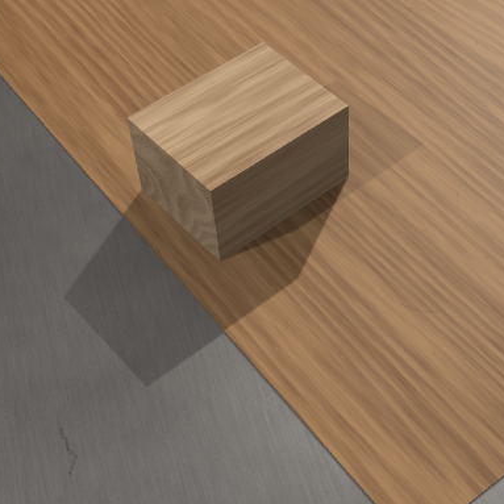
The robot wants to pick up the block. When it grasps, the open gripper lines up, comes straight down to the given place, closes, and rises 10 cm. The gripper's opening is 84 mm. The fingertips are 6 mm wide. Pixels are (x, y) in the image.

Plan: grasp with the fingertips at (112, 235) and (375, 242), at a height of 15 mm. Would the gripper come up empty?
Yes
